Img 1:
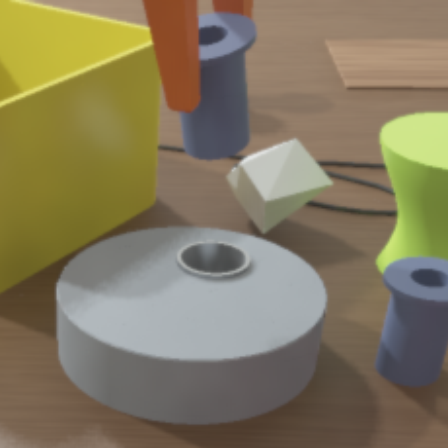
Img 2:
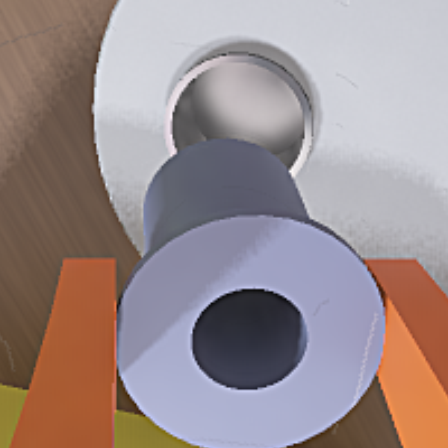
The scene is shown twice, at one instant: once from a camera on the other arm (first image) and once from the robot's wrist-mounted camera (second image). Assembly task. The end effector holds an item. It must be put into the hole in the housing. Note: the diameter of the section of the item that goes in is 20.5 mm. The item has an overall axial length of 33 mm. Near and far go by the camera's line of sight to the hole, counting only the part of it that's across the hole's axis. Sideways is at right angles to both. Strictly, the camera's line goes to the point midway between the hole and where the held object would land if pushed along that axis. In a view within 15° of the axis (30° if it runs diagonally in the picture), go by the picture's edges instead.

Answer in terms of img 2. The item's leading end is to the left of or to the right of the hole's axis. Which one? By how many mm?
right, 3 mm
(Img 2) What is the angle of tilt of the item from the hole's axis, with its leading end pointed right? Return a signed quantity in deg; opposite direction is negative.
-13
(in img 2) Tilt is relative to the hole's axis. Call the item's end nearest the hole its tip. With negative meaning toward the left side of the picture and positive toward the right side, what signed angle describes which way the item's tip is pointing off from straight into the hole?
-13°
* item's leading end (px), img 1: (216, 141)
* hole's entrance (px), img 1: (213, 257)
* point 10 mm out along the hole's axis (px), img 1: (215, 230)
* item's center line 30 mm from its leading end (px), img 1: (207, 47)
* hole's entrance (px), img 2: (237, 129)
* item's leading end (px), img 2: (221, 213)
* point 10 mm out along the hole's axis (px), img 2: (229, 144)
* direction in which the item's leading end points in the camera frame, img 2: [0.00, -0.42, 0.91]
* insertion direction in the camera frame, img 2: [0.22, -0.34, 0.92]
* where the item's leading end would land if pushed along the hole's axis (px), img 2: (254, 136)
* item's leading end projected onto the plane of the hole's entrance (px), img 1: (206, 260)
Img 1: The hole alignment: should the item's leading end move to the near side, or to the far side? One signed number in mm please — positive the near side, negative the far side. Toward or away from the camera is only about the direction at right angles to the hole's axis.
-2
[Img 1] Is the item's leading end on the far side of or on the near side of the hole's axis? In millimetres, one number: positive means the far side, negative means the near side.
-2
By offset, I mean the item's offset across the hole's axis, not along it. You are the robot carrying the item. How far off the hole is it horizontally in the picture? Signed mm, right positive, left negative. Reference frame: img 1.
-2 mm
